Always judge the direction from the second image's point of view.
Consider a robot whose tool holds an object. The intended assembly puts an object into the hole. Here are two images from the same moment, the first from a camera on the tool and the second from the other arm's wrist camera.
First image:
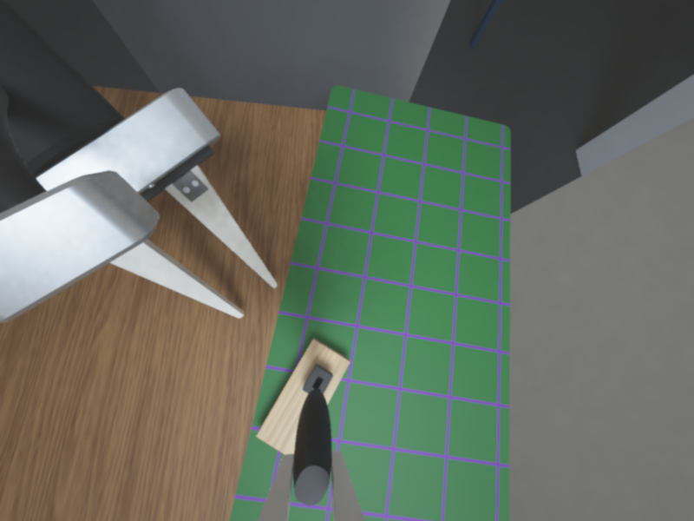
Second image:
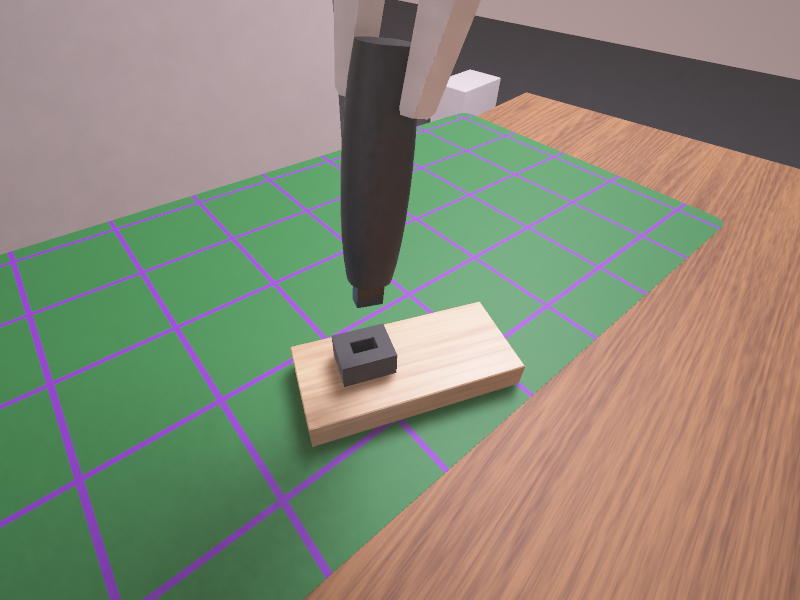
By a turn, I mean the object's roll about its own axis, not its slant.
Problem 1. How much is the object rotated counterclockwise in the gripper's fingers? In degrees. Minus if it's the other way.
-28
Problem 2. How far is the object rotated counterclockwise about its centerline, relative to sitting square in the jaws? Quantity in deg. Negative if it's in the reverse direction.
-28
